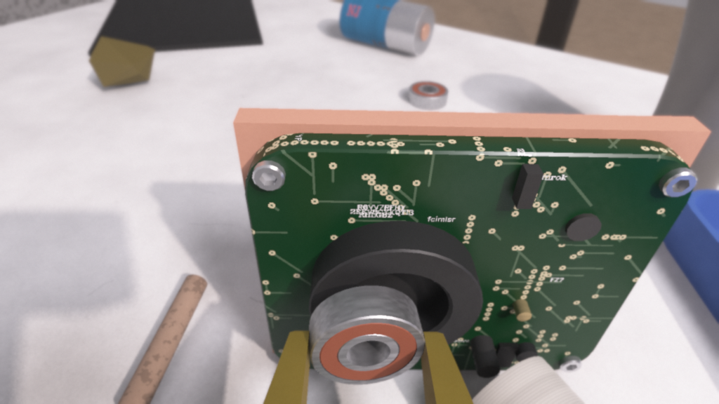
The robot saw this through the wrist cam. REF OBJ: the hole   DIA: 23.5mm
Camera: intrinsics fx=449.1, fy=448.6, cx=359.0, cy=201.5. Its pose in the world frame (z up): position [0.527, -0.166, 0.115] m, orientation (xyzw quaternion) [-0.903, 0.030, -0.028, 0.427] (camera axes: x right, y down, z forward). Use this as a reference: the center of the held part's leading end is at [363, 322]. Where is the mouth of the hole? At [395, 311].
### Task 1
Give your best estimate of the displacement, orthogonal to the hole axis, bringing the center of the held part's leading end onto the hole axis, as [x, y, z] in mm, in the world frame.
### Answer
[7.0, -0.5, -0.5]
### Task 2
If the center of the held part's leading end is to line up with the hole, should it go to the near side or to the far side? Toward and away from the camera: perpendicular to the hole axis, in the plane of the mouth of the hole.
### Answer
Far side
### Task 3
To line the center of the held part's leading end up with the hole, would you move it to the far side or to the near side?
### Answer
Far side
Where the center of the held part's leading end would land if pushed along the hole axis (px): [363, 309]
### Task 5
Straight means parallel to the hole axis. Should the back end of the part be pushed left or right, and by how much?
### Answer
Left, 6.2°
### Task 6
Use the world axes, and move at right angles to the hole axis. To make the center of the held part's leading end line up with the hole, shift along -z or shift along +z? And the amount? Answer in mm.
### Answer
0.5 mm -z
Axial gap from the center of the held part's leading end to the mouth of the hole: 3.3 mm
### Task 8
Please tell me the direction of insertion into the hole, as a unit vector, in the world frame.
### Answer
[0.07, 1.00, 0.00]
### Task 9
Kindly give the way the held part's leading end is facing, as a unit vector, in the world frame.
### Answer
[-0.04, 1.00, -0.03]
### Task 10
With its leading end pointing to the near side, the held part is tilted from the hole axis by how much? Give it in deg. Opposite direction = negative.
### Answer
-1.0
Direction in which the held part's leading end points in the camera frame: [-0.11, -0.61, 0.78]
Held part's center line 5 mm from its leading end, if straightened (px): [364, 343]
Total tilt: 6.3°
